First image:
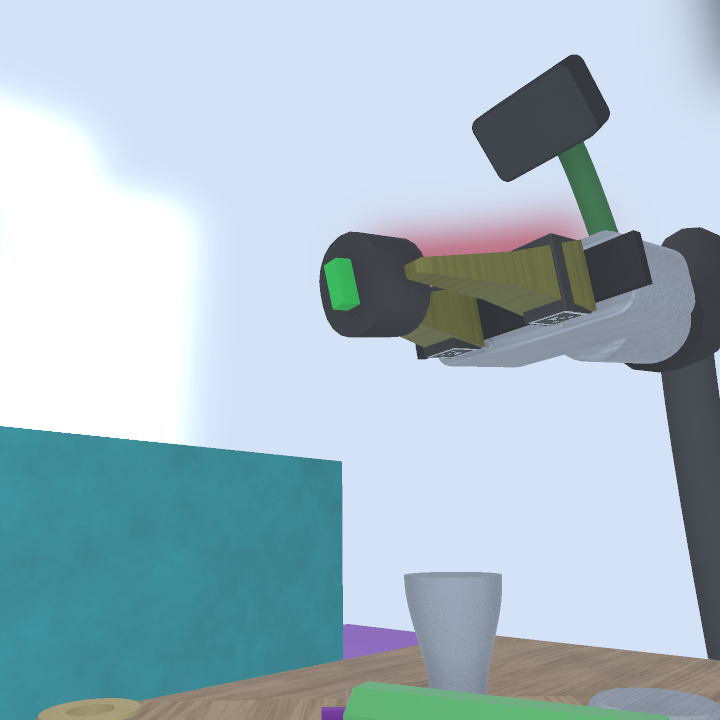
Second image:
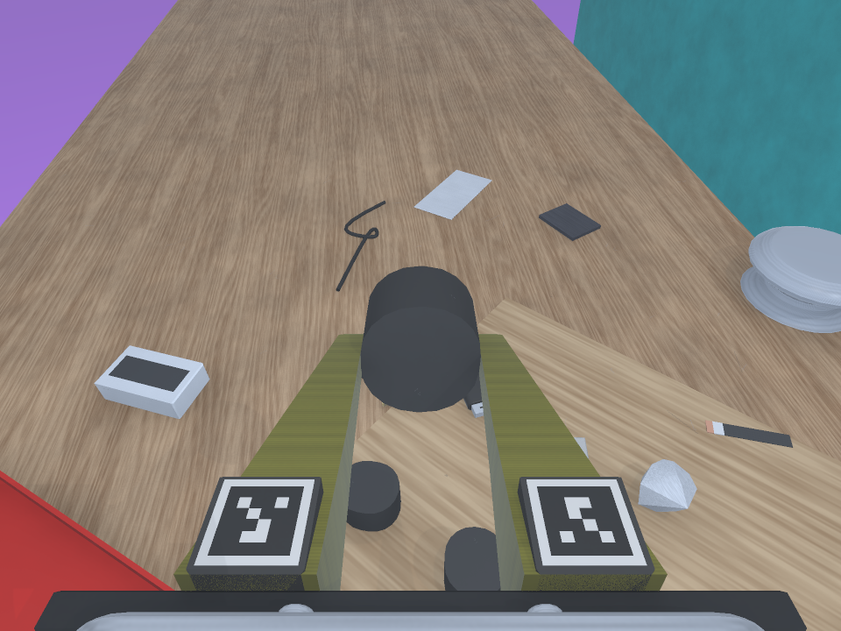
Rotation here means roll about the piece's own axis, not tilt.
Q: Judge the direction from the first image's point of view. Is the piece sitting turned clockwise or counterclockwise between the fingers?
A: counterclockwise

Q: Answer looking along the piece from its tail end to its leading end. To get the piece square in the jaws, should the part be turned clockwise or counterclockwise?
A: counterclockwise
